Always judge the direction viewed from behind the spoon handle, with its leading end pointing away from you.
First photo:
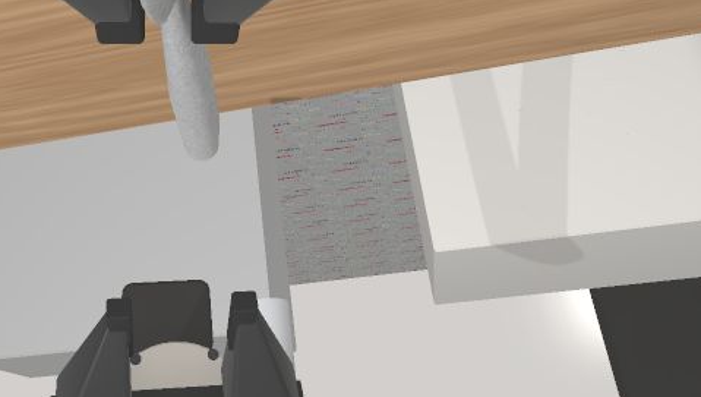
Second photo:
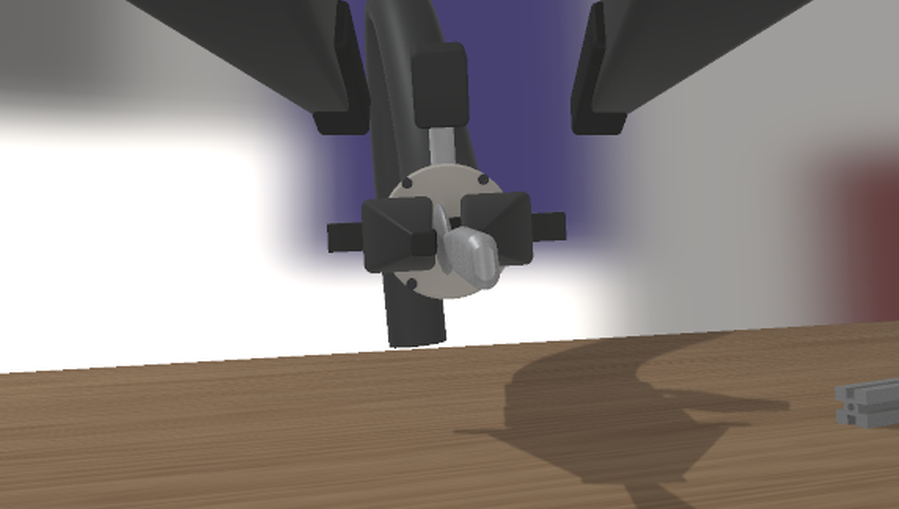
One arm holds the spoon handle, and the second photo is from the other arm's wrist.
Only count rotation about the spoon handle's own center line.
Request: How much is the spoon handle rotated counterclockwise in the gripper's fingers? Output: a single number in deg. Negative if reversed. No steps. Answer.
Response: -4

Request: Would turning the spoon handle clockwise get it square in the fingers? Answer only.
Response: no
